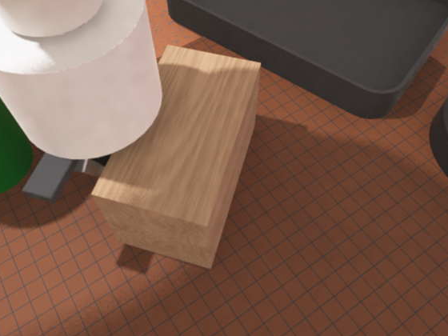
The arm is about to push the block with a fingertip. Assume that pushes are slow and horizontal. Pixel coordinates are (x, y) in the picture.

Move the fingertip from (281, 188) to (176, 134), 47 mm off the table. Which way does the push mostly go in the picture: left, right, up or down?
left

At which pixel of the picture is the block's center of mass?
(188, 153)

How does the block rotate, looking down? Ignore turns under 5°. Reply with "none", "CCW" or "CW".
none
